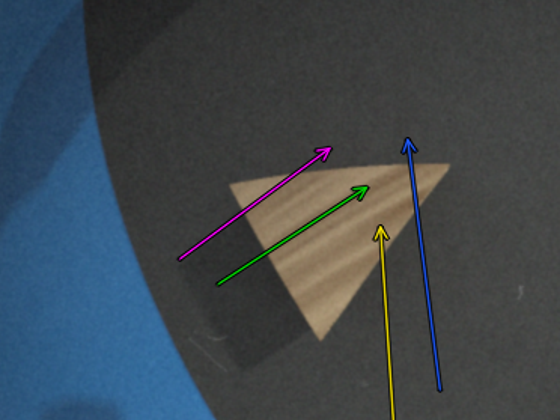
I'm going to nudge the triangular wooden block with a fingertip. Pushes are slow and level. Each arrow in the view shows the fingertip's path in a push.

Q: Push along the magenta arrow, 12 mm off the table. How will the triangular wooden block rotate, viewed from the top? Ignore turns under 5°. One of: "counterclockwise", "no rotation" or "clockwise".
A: clockwise

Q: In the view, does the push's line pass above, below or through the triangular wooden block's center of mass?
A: Above it

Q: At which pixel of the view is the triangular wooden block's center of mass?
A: (339, 224)

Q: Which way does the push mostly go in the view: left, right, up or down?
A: right
